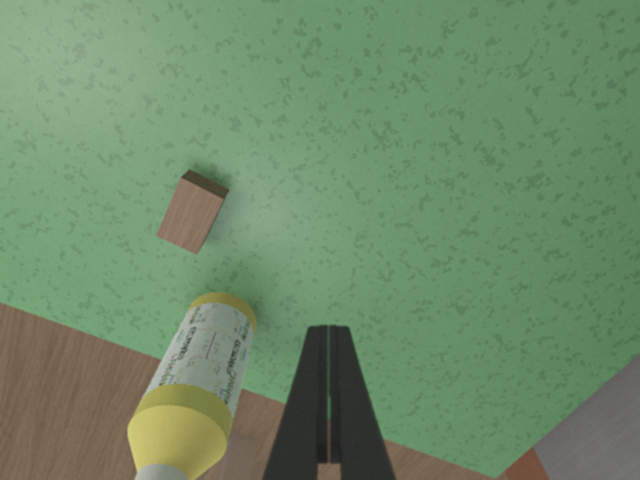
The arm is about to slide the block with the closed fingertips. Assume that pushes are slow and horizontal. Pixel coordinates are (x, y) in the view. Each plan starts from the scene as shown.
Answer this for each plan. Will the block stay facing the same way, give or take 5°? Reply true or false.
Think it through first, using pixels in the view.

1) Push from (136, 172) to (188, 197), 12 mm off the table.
Center of mass: (193, 212)
Looking along the push, its line passes 10 mm left of the center of mass.
Pushing on the left turns it clockwise.
Answer: false

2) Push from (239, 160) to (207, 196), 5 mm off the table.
Center of mass: (193, 212)
The line of the push goes through the center of mass.
That leaves almost no lever to turn it.
Answer: true

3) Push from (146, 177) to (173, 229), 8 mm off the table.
Center of mass: (193, 212)
Looking along the push, its line passes 21 mm right of the center of mass.
Pushing on the right turns it counterclockwise.
Answer: false

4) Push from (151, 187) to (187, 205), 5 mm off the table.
Center of mass: (193, 212)
Looking along the push, its line passes 1 mm left of the center of mass.
That leaves almost no lever to turn it.
Answer: true

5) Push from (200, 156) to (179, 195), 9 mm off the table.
Center of mass: (193, 212)
Looking along the push, its line passes 14 mm right of the center of mass.
Pushing on the right turns it counterclockwise.
Answer: false

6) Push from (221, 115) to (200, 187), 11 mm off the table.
Center of mass: (193, 212)
The line of the push goes through the center of mass.
That leaves almost no lever to turn it.
Answer: true

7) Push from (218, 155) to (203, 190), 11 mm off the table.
Center of mass: (193, 212)
The line of the push goes through the center of mass.
That leaves almost no lever to turn it.
Answer: true
